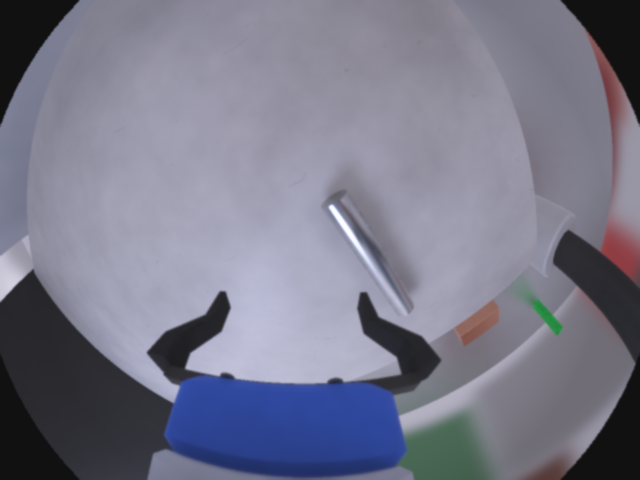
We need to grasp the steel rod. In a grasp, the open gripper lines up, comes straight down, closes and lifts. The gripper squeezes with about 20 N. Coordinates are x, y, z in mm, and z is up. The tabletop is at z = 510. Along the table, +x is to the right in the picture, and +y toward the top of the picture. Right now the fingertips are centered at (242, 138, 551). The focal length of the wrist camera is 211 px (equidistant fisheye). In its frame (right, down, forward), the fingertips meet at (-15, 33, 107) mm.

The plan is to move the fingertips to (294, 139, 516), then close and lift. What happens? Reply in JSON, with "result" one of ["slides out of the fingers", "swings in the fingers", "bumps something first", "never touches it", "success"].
{"result": "success"}
